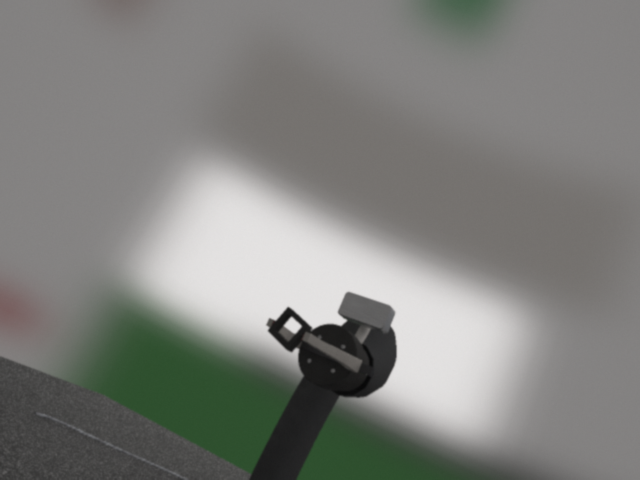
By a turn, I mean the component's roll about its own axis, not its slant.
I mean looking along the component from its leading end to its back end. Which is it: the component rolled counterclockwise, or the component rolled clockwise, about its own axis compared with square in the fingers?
clockwise
